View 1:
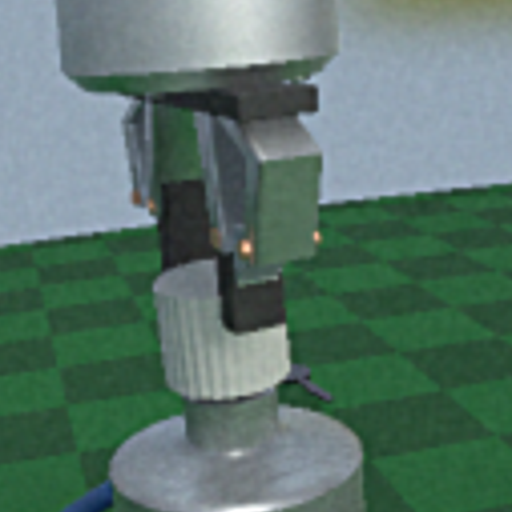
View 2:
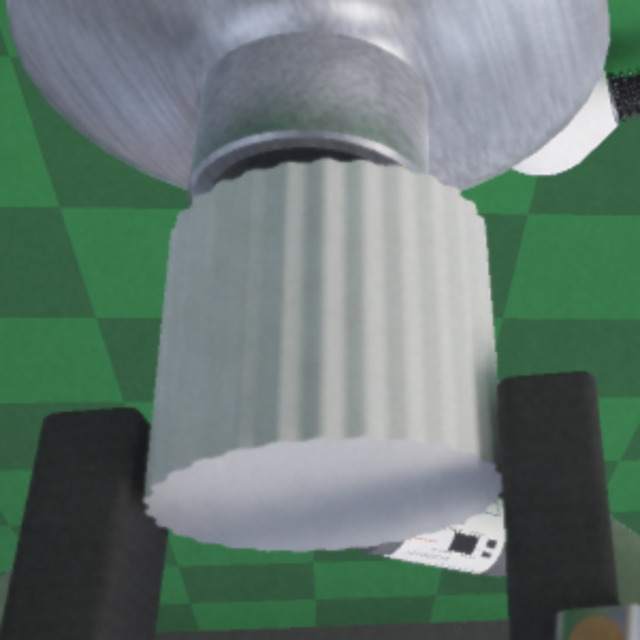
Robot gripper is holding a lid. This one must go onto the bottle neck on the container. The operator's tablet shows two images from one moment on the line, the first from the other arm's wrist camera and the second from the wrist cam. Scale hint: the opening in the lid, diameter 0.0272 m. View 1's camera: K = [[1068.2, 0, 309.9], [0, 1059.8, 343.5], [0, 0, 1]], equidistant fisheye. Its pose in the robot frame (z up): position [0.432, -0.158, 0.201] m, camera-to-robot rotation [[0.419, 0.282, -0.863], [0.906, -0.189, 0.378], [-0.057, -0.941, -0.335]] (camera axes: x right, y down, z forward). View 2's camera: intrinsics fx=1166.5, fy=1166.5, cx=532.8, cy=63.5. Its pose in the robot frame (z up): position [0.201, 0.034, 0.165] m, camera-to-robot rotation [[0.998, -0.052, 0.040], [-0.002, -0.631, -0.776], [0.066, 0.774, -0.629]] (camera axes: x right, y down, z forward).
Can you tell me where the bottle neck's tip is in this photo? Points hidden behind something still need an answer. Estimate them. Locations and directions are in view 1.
(228, 385)

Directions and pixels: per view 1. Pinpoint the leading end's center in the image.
(227, 372)

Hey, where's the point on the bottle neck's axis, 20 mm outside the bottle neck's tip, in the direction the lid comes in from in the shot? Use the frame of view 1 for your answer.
(222, 314)

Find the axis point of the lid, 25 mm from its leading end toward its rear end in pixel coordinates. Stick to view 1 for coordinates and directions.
(217, 283)

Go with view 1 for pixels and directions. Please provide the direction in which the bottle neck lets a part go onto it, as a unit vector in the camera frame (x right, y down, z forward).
[0.06, 0.94, 0.33]

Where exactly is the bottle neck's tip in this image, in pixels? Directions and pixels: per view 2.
(309, 203)

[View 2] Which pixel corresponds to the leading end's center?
(331, 243)

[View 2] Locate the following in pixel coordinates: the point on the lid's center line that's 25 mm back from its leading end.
(329, 482)

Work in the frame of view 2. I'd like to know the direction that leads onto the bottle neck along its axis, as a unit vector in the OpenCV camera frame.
[-0.07, -0.77, 0.63]

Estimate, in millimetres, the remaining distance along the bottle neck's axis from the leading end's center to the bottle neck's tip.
4.6 mm

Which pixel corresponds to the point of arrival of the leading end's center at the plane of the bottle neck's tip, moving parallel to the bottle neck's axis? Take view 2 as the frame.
(333, 205)

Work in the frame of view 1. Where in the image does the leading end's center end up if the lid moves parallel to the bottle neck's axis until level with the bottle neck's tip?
(229, 389)

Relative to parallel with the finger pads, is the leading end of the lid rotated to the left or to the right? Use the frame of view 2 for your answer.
Left

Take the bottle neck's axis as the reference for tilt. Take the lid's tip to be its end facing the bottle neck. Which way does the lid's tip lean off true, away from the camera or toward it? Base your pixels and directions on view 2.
Toward

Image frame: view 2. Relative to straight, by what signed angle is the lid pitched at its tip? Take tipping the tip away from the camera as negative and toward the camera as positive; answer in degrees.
+2°

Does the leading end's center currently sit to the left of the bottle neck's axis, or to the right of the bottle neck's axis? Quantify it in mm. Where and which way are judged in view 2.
Right, 2.5 mm

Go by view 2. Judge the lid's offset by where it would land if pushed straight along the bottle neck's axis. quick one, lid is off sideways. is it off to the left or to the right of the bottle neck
to the right

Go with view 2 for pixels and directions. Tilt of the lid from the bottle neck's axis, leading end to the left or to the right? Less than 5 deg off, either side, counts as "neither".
neither

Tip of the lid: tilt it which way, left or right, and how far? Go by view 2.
2° to the right
